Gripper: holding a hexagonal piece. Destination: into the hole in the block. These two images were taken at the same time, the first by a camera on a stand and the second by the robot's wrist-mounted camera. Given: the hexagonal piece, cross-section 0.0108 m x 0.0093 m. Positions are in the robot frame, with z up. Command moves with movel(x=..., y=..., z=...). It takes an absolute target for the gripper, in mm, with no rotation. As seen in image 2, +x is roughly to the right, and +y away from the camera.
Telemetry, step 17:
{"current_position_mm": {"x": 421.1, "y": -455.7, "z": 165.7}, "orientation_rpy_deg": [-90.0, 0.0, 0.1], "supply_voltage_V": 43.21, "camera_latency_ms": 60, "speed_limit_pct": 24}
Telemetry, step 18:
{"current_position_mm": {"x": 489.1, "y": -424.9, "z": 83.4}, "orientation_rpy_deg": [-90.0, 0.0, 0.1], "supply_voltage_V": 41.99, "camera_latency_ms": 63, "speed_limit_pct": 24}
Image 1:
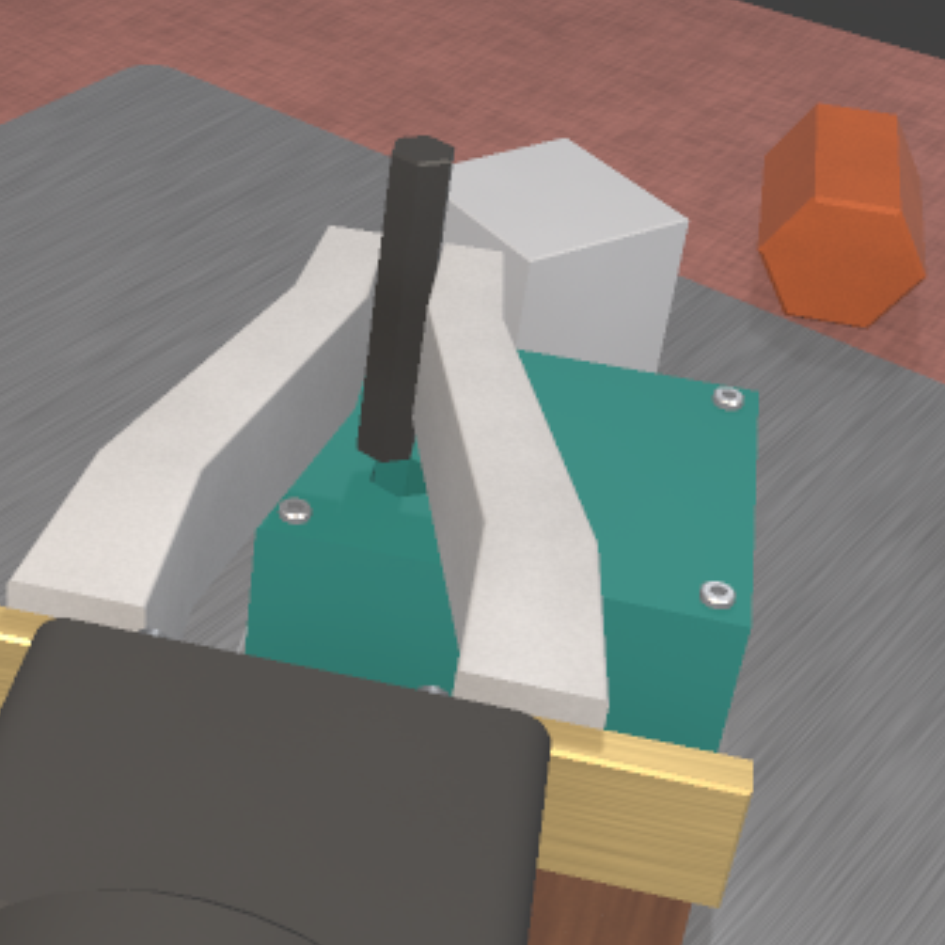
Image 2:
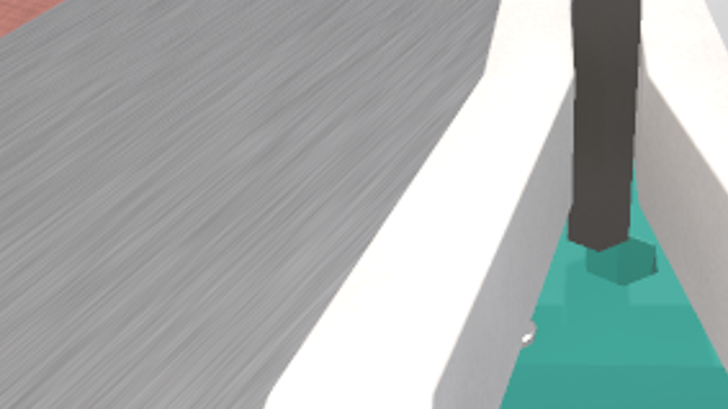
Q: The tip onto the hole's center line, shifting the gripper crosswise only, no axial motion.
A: movel(x=493.0, y=-425.4, z=83.4)
